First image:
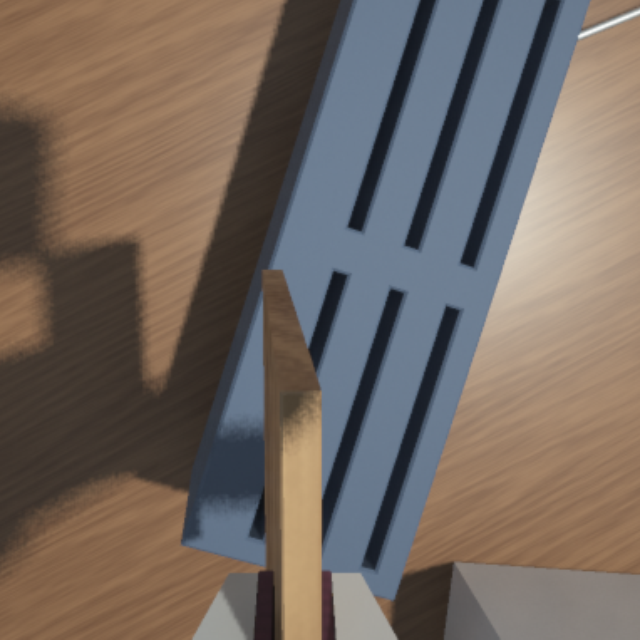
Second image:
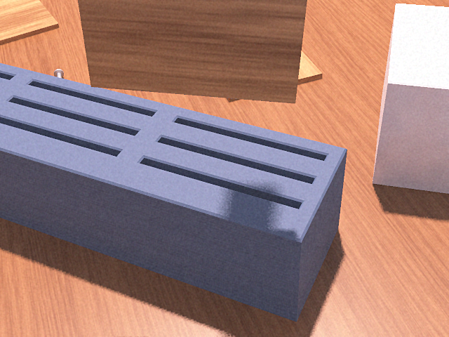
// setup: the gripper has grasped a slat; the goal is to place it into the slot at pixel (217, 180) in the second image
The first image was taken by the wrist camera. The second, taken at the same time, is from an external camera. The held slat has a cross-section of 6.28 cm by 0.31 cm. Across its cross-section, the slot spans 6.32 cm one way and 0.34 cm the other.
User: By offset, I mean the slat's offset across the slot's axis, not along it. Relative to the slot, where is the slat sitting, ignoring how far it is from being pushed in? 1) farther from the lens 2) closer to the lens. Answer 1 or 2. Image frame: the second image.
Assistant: 2

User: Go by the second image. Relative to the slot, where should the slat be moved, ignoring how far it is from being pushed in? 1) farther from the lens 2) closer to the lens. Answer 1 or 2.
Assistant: 1

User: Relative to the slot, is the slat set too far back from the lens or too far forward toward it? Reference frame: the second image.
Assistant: Too far forward toward the lens, 6.8 mm.

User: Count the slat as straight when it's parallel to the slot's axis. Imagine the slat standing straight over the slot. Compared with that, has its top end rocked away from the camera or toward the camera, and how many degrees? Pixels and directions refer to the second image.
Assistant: Toward the camera, 1.6 degrees.

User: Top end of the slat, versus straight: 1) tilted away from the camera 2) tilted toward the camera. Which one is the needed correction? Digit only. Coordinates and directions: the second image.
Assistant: 1

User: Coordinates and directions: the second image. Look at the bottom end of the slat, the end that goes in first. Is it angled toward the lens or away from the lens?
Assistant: away

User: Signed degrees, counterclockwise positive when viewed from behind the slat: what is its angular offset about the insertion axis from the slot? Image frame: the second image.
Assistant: +18.3

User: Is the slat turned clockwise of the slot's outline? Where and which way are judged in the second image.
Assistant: No.

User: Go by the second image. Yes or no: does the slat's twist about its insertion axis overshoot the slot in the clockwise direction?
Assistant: No

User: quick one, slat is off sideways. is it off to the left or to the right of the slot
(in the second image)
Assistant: to the left

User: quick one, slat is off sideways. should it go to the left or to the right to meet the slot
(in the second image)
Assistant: to the right

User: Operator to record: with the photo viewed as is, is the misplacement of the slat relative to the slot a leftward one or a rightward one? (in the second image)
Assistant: Leftward

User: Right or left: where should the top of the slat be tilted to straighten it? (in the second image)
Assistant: left

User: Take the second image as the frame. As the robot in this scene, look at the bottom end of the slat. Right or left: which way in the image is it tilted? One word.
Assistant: left

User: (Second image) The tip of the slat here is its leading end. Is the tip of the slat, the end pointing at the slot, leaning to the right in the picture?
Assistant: No
